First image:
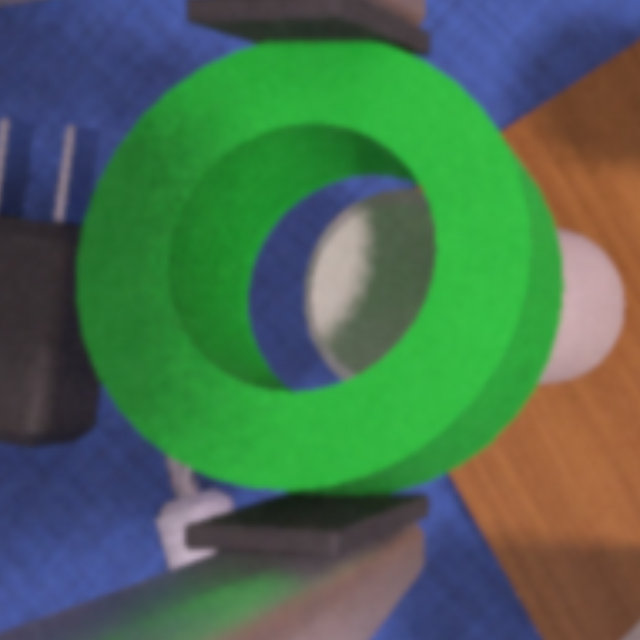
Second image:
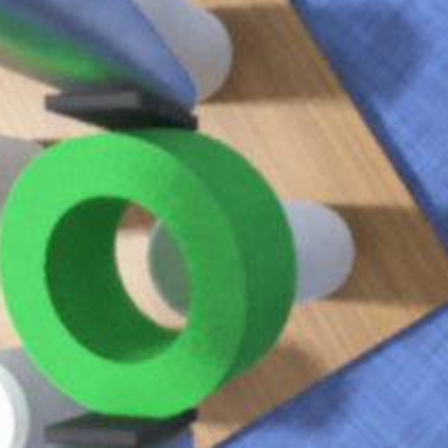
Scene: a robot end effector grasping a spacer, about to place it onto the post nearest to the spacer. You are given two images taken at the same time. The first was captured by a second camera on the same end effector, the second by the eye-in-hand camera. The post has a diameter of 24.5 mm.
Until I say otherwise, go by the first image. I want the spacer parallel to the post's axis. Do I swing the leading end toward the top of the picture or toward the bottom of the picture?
up
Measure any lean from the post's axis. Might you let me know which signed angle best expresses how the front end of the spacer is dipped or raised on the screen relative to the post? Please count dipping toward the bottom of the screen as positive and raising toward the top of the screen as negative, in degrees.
+10°
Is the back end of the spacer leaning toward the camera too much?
Yes
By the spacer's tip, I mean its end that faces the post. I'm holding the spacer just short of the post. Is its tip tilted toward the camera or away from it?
Away from the camera.
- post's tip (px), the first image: [395, 294]
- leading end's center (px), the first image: [364, 291]
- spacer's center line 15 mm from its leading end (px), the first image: [312, 260]
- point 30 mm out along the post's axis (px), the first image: [256, 283]
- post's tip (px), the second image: [203, 257]
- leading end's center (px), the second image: [180, 258]
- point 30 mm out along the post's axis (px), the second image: [110, 262]
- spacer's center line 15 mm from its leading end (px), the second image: [126, 277]
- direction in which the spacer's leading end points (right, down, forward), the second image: [0.32, -0.21, 0.92]
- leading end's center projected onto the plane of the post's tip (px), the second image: [202, 257]
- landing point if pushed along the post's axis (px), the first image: [396, 293]
